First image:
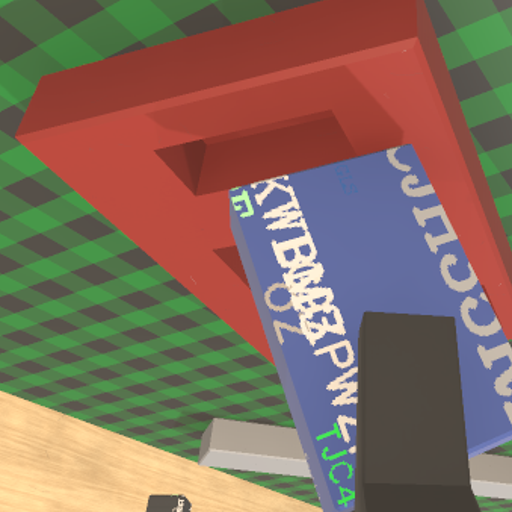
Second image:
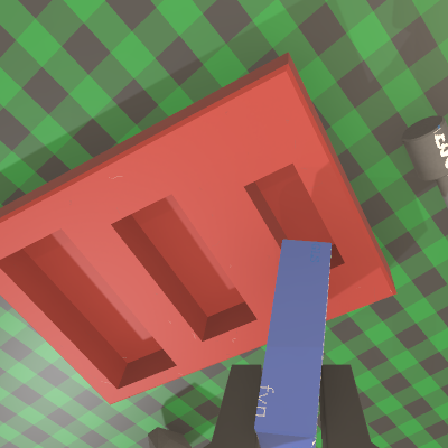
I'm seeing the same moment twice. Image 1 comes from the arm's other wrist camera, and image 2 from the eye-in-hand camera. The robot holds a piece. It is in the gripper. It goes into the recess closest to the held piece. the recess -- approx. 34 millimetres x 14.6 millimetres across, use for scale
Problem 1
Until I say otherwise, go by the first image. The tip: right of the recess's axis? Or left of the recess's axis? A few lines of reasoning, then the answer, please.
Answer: Tip at (320, 182), recess at (258, 156)
Gap along the axis ≈ 6.9 mm
Pushed straight in, it lands at (322, 151)
Its miss has a component of 63.4 px right
Scale that way ≈ 5.63 px/mm
Offset = 63.4 / 5.63 = 11.3 mm
Answer: Right

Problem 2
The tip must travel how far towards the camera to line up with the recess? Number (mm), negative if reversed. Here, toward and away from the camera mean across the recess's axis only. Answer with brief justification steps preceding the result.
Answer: The first image: tip at (320, 182), recess at (258, 156)
The second image: tip at (307, 274), recess at (296, 226)
Let g be the gap along the axis, d the offset away from the first image's camera, and s the offset to the right in the first image
s ≈ 11.3 mm
In the first image it looks 2.9 mm out along the axis: 0.78 g + 0.62 d - 0.04 s = 2.9
In the second image it looks 2.7 mm across the axis (right is positive): -1.0 d - 0.05 s = 2.7
Solving: g = 6.9 mm, d = -3.3 mm
Answer: -3.3

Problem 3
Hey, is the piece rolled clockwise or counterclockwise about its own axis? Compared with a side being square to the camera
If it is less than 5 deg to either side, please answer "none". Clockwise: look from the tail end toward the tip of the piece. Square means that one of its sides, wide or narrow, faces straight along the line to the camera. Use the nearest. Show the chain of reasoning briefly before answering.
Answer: Across its tip, its midline runs from (232, 205) to (400, 161)
Square to the camera, that would run from (235, 216) to (402, 149)
So it's rolled about 16° clockwise
Answer: Clockwise

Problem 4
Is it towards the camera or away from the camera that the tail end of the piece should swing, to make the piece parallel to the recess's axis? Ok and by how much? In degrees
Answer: 6 deg towards

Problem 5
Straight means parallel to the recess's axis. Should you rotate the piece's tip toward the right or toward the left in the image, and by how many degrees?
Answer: Toward the right, 24°

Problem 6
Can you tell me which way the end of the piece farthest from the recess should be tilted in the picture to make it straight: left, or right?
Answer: Left

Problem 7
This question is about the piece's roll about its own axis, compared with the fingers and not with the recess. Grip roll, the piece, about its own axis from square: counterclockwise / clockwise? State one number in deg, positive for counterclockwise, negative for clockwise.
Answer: 1

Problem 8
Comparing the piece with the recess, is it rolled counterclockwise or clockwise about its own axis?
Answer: Clockwise

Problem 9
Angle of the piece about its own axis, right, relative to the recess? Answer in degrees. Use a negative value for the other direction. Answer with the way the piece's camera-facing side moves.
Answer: 27

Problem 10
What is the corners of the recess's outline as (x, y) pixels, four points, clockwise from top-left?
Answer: (153, 150), (331, 109), (360, 161), (195, 196)

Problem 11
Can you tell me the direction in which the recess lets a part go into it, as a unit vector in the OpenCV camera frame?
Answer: [-0.01, -0.78, 0.62]

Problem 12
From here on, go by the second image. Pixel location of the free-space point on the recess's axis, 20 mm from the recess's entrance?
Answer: (297, 264)

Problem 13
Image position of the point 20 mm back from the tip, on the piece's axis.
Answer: (299, 338)

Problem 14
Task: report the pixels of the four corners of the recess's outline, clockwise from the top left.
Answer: (243, 186), (292, 163), (345, 263), (300, 281)

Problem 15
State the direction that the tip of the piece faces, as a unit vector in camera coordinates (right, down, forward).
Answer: [0.11, -0.84, 0.54]

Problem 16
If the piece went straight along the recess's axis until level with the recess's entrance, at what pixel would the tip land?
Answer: (306, 261)

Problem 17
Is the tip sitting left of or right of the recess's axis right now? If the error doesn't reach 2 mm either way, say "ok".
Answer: Right

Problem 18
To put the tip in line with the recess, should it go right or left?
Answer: Left
